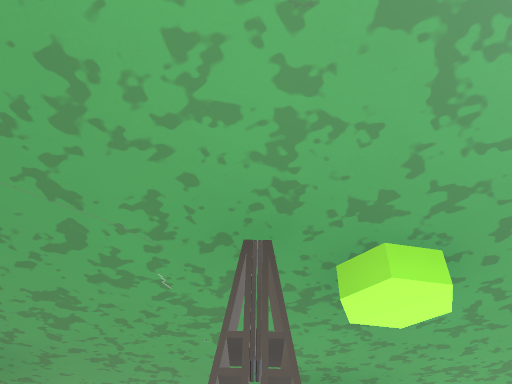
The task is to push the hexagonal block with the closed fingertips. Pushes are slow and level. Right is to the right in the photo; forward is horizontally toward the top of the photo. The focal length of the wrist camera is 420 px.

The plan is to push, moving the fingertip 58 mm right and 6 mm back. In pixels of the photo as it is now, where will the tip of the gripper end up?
(436, 268)

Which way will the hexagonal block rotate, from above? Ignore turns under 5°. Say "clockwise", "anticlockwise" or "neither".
clockwise

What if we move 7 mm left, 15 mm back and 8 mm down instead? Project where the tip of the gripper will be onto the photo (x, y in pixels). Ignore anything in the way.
(236, 258)

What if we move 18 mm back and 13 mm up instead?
(256, 318)

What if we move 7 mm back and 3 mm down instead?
(257, 259)

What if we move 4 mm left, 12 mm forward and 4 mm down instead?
(244, 221)

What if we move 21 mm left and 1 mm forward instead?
(191, 252)

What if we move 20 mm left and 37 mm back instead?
(203, 306)
